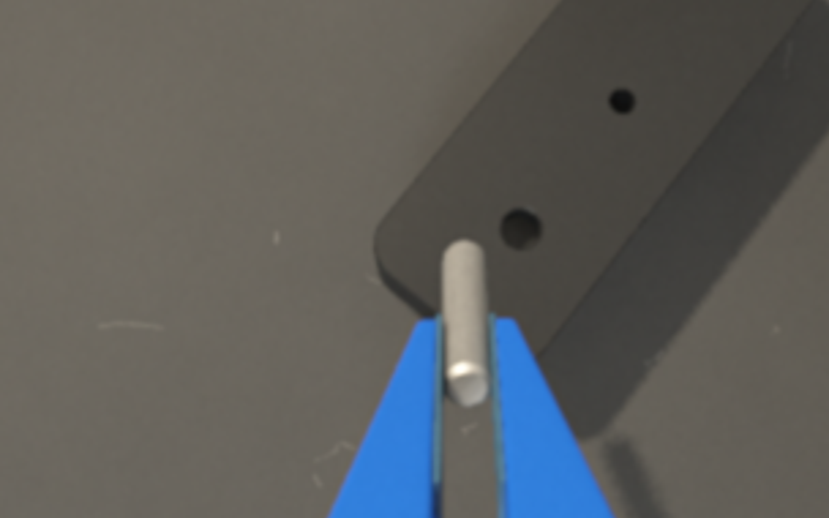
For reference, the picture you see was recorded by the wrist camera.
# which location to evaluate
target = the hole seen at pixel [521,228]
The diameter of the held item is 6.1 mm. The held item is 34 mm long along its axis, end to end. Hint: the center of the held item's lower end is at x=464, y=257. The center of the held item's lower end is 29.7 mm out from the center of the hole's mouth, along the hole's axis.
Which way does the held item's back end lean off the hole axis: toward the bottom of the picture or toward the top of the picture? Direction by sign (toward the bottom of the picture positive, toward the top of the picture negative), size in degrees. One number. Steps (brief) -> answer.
Tip at x=464, y=257
30 mm back along its center line: x=467, y=369
If it were straight, that would be at x=476, y=223
The difference has a component of 141.9 px toward the bottom of the picture
At about 8.1 px/mm, that's 141.9 / 8.1 = 17.5 mm
Its back end leans asin(17.5 / 30) = 36° that way, so its tip points toward the top of the picture
Answer: 36
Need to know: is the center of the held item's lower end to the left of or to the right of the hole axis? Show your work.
Tip at x=464, y=257, hole at x=521, y=228
Gap along the axis ≈ 29.7 mm
Pushed straight in, it lands at x=456, y=282
Its miss has a component of 65.5 px left
Scale that way ≈ 5.75 px/mm
Offset = 65.5 / 5.75 = 11.4 mm
Answer: Left
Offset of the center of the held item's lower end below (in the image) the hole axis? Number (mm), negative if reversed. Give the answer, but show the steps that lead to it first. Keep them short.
Tip at x=464, y=257, hole at x=521, y=228
Gap along the axis ≈ 29.7 mm
Pushed straight in, it lands at x=456, y=282
Its miss has a component of 53.9 px toward the bottom of the picture
Scale that way ≈ 5.7 px/mm
Offset = 53.9 / 5.7 = 9.5 mm
Answer: 9.5
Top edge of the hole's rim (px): x=521, y=208
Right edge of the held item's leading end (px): x=480, y=258
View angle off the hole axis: 11°
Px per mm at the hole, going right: 5.7
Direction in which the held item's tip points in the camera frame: [-0.01, -0.44, 0.90]
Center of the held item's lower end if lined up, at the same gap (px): x=540, y=195
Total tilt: 36°
